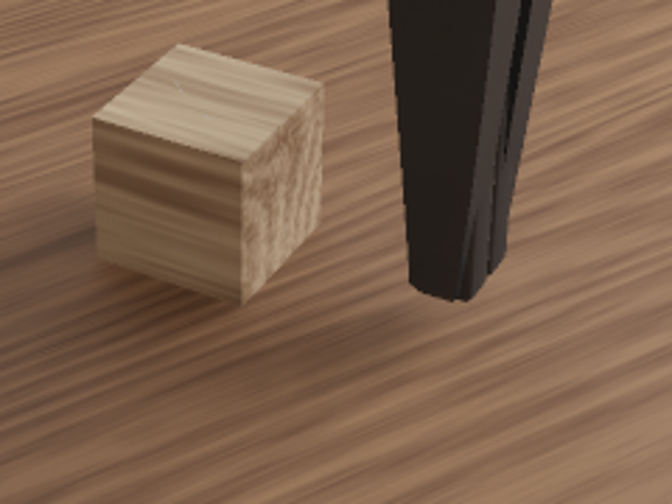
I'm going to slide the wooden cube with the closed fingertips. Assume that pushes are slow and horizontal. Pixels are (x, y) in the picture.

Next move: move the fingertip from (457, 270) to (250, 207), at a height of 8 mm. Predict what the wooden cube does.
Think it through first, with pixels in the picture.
In the picture, it goes mostly left.
The center of mass is at (209, 171). Projected to the push's height, it's at (209, 194).
The push's line passes through the center of mass.
Pushing left, through the center of mass, slides it with almost no turn.
Answer: It slides along with almost no turn.
